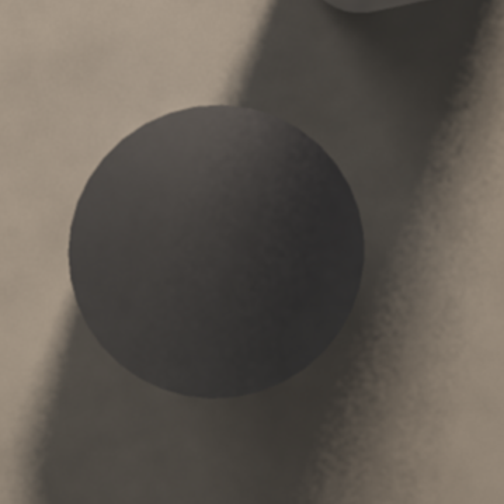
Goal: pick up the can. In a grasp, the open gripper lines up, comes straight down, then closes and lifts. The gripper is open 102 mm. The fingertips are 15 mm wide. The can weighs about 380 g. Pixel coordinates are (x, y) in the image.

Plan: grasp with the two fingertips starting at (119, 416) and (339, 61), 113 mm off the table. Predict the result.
The fingers miss it, and close on air.
